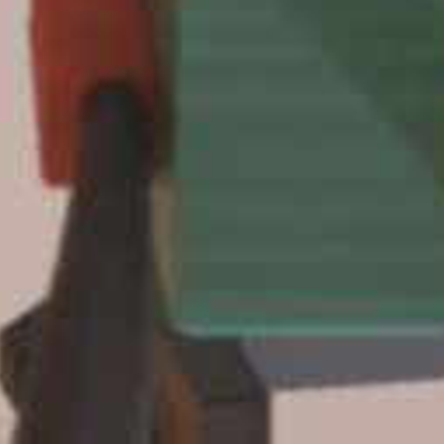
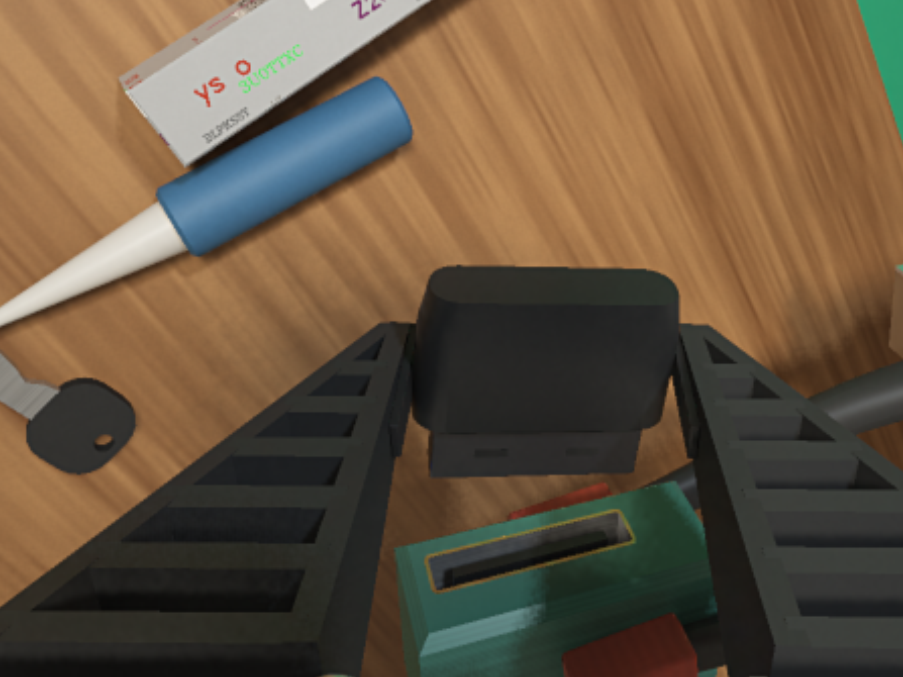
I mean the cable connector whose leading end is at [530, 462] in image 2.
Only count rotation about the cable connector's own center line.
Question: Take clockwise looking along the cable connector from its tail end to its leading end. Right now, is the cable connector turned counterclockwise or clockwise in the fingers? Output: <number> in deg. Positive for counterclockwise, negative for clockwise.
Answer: 9

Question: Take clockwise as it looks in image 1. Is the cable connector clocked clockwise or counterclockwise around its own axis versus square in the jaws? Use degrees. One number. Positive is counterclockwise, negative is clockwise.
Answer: -9

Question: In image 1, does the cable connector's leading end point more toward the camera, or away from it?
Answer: Toward

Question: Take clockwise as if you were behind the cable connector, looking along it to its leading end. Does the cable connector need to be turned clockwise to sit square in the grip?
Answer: Yes
